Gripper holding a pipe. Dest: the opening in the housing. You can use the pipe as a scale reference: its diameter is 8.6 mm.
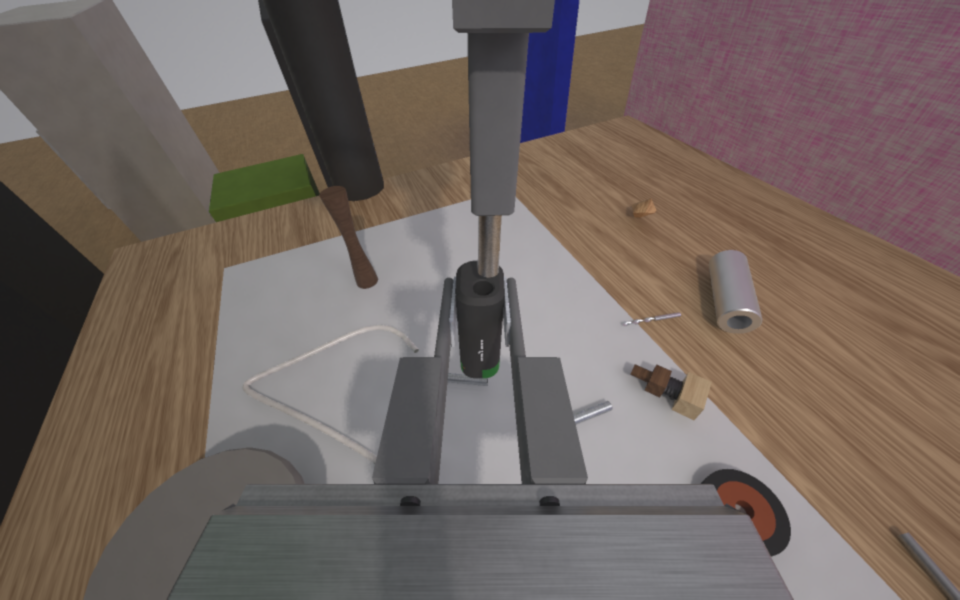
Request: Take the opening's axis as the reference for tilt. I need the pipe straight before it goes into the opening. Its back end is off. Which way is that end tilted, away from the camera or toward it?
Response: Away from the camera.
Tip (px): [488, 270]
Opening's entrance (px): [483, 287]
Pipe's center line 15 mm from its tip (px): [489, 239]
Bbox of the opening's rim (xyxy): [472, 279, 493, 294]
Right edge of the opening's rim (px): [493, 287]
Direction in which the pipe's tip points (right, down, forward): [-0.01, 0.76, 0.65]
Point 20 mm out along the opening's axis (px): [483, 250]
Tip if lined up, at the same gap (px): [483, 271]
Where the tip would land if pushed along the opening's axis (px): [487, 286]
